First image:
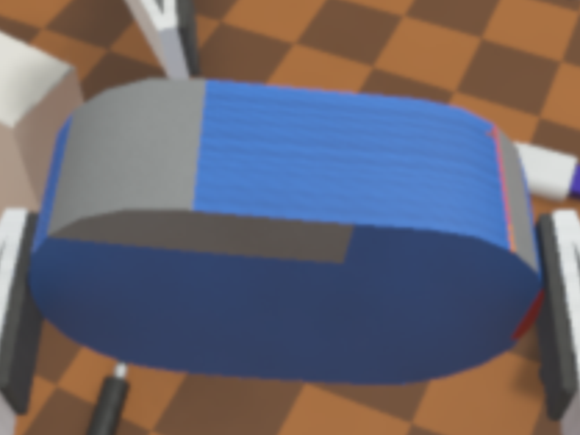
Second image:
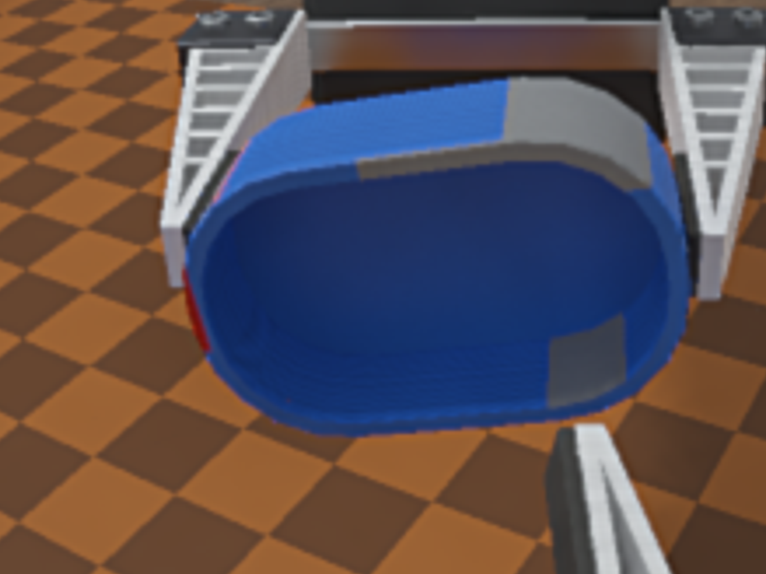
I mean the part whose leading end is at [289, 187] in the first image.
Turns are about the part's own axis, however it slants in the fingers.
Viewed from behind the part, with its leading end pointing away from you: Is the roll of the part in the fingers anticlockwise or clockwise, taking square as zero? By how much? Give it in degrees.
8 deg clockwise
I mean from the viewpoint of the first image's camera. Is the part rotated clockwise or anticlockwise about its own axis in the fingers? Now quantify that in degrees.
8 deg clockwise
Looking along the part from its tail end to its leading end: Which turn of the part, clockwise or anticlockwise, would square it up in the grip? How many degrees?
8 deg anticlockwise
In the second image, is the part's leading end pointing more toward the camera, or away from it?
toward
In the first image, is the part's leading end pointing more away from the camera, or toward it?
away
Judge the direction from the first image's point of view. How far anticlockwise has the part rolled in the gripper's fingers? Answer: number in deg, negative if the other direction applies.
-8
